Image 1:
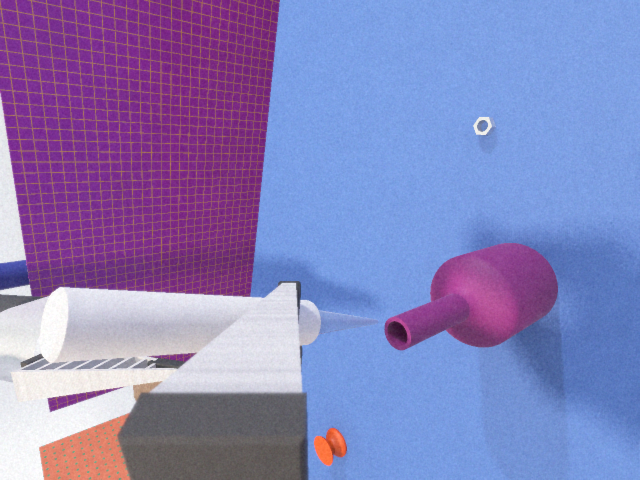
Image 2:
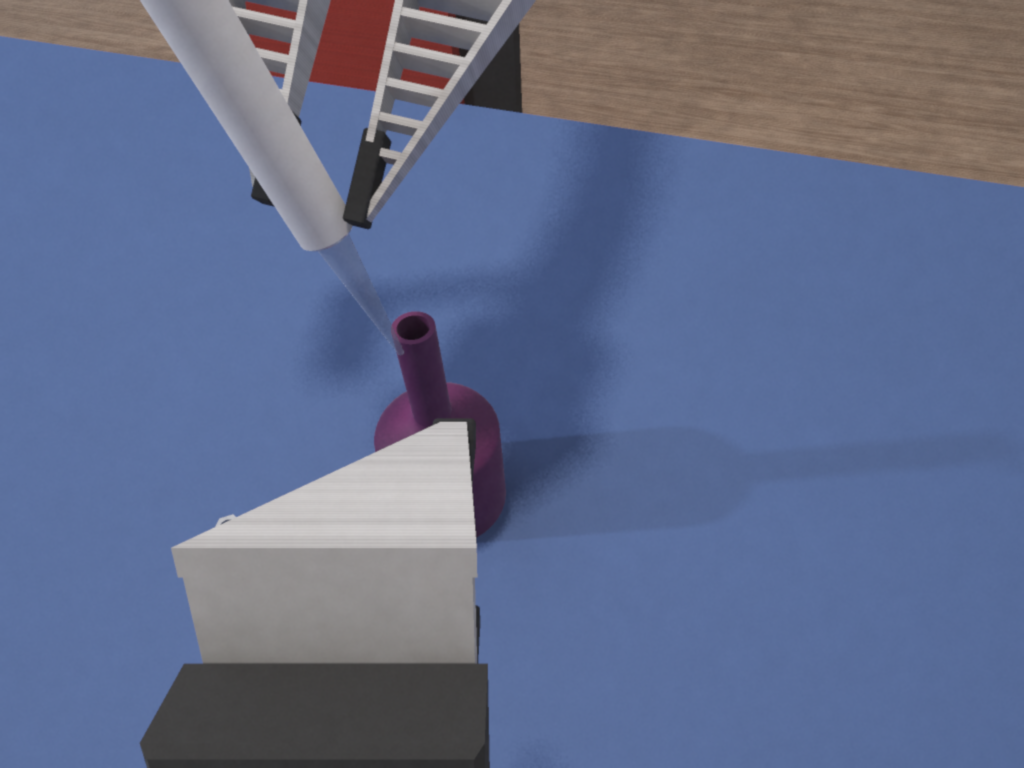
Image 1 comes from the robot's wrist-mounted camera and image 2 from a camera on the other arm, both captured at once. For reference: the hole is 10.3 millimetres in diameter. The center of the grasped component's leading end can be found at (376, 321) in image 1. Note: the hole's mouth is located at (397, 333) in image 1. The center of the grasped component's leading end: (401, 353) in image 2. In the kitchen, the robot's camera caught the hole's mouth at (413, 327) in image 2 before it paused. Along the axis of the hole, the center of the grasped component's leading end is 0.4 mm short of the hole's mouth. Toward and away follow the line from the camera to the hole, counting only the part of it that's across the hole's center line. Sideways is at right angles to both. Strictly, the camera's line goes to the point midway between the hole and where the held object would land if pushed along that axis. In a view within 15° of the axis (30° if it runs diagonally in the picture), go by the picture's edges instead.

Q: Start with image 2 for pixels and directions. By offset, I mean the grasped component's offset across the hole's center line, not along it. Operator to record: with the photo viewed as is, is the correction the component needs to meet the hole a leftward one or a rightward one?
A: Rightward
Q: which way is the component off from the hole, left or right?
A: left
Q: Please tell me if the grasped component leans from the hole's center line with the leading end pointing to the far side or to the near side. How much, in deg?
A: 11 deg to the near side
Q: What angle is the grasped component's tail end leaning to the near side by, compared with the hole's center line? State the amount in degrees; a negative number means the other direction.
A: -11
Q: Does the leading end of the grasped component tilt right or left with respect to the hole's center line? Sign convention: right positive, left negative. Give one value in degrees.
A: +14
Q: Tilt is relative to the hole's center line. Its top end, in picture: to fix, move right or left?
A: right
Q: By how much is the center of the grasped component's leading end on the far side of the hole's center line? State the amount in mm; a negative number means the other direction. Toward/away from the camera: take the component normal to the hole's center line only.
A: -9.5
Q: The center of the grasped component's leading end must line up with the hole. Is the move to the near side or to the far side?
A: Far side
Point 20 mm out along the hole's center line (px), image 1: (362, 348)
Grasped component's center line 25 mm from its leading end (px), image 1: (339, 321)
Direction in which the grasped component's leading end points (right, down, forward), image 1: [0.67, 0.15, 0.73]
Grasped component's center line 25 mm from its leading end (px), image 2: (361, 288)
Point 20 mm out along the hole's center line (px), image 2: (402, 279)
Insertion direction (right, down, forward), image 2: [0.04, 0.62, 0.79]
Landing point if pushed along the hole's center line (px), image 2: (401, 353)
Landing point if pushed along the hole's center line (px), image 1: (377, 321)
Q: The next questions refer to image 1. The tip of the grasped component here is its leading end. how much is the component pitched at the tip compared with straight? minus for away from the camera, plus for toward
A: -15°
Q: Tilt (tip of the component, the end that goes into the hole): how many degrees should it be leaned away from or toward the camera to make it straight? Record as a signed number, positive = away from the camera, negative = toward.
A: -15°
